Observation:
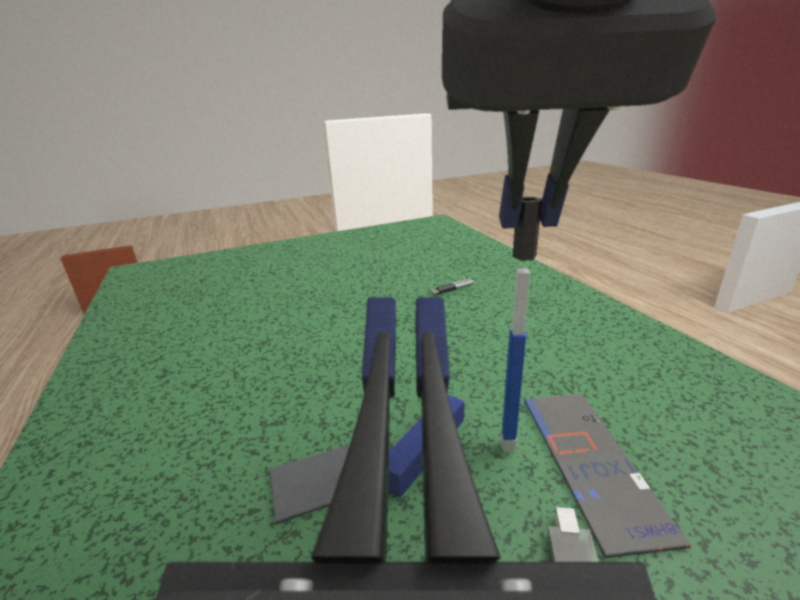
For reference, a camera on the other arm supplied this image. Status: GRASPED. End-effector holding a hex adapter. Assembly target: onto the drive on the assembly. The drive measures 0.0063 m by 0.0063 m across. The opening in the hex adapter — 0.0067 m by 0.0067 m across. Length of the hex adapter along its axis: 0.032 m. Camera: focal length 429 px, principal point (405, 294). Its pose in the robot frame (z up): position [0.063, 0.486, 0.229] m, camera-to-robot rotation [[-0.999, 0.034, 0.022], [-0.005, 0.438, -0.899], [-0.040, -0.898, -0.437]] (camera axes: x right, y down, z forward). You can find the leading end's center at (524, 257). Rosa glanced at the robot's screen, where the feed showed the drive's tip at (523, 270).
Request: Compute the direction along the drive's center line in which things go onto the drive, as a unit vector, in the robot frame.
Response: [0.00, 0.00, -1.00]
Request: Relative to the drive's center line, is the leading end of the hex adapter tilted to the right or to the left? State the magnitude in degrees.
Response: 0°
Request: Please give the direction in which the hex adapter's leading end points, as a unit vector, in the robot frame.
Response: [0.00, 0.00, -1.00]
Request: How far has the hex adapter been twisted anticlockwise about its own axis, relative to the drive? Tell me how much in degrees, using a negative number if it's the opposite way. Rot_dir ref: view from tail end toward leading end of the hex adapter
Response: 0
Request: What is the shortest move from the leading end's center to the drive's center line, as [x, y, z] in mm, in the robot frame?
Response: [0.0, 0.0, 0.0]
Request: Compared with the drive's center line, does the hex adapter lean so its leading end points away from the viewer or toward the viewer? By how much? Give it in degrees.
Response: 0°
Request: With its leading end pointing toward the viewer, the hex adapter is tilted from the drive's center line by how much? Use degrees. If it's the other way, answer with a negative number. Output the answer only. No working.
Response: 0
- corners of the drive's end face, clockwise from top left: (516, 268), (527, 268), (530, 272), (518, 273)
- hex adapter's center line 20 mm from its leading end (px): (527, 221)
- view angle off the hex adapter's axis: 69°
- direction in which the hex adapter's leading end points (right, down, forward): [0.04, 0.90, 0.44]
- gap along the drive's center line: 8 mm
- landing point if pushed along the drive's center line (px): (523, 270)
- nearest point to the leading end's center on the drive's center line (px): (524, 257)
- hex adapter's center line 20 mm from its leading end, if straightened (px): (527, 221)
